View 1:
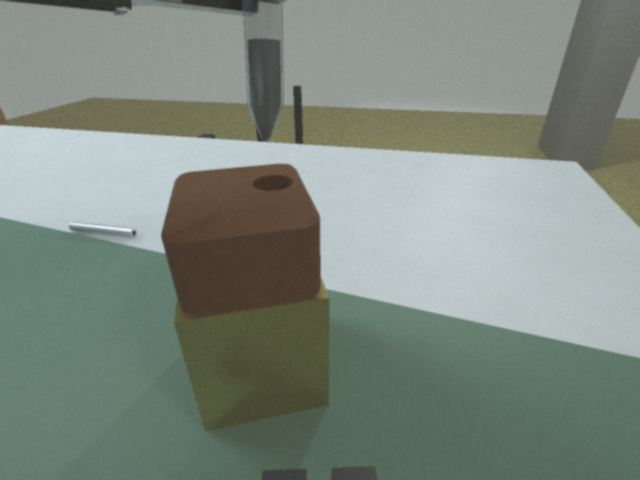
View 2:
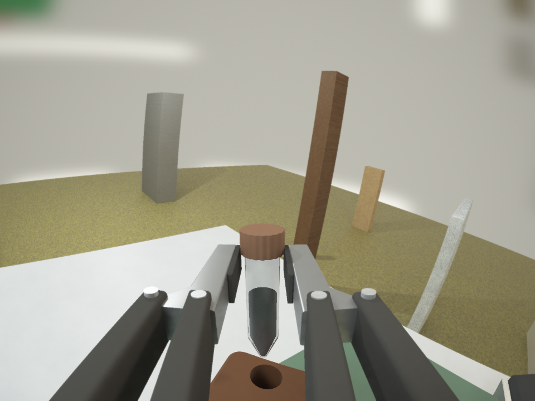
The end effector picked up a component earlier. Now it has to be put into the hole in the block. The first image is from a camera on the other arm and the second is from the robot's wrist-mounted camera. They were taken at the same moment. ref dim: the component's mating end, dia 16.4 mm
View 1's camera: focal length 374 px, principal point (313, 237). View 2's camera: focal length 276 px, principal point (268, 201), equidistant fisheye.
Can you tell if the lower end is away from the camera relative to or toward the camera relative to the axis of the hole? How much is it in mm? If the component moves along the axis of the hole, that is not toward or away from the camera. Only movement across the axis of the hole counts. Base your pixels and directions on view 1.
Away, 4.1 mm
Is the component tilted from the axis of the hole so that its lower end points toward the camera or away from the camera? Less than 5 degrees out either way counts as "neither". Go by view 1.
Toward
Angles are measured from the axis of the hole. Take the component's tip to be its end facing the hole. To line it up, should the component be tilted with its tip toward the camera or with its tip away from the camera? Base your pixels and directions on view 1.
Tilt it 10° with its tip away from the camera.
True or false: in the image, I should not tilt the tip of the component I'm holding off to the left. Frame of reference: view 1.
True
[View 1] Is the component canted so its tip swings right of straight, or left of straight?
Left
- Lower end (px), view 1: (266, 139)
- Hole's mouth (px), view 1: (272, 182)
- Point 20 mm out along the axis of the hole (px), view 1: (269, 141)
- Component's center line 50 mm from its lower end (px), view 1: (263, 16)
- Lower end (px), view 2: (263, 355)
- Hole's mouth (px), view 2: (266, 376)
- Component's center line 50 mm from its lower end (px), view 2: (262, 277)
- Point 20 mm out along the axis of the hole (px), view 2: (270, 356)
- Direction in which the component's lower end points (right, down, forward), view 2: [0.00, 0.98, 0.18]
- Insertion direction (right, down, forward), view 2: [-0.13, 0.95, 0.29]
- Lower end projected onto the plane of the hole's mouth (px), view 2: (259, 375)
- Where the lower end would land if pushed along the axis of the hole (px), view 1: (270, 179)
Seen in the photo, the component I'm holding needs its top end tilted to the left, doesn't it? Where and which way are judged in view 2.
No
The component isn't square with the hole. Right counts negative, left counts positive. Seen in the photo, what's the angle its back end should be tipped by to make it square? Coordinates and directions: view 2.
-9°
